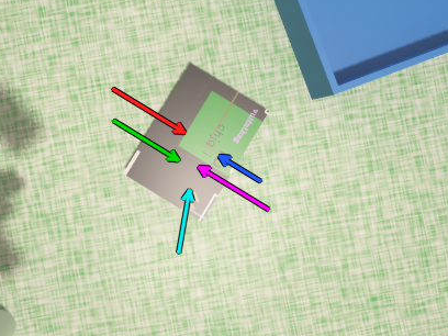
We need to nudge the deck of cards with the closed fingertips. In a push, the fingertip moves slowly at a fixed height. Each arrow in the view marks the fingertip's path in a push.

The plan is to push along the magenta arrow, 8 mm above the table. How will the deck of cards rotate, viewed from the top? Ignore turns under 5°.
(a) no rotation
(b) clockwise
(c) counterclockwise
b
